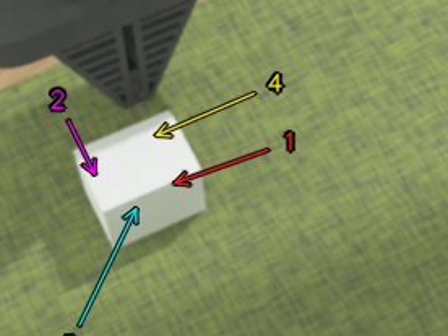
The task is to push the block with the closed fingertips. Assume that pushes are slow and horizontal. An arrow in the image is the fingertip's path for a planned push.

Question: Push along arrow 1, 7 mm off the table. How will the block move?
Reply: It slides along with almost no turn.
